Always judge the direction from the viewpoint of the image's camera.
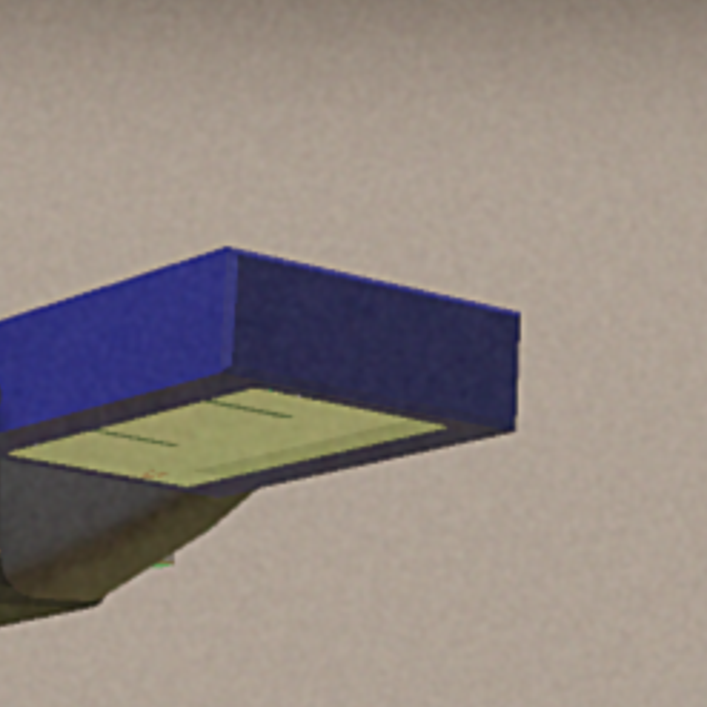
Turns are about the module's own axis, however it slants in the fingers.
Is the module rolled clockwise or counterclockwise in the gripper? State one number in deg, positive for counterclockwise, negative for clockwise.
-5
